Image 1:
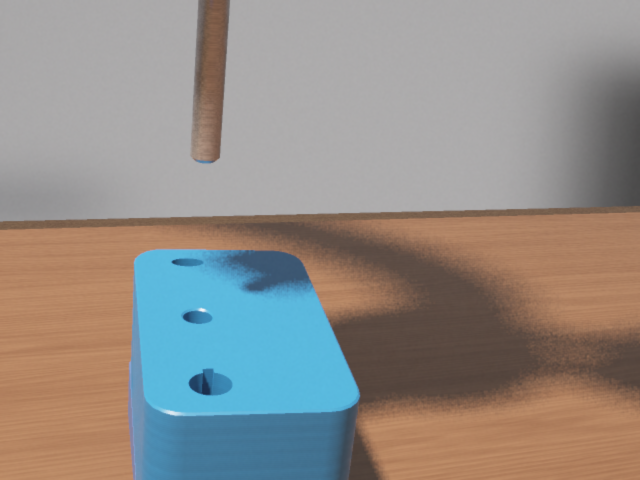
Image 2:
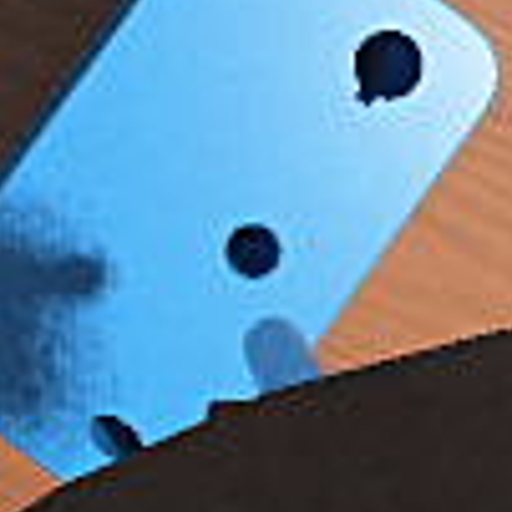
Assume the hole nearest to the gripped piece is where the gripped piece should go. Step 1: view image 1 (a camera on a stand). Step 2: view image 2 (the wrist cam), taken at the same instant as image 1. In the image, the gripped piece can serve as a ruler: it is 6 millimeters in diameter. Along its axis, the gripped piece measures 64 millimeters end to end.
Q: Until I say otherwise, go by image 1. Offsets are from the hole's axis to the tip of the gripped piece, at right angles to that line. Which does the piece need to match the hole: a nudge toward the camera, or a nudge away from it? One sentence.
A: It needs a nudge toward the camera.
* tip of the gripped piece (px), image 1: (204, 160)
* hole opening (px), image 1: (197, 315)
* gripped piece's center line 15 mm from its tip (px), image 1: (209, 86)
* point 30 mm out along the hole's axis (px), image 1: (205, 182)
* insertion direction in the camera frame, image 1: [-0.10, 0.92, 0.39]
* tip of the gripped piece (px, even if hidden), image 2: (273, 345)
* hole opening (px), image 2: (252, 251)
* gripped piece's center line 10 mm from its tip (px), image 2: (287, 374)
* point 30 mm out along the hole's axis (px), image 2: (286, 310)
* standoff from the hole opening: 33.7 mm
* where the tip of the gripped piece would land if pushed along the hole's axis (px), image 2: (238, 273)
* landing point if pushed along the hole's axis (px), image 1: (195, 309)
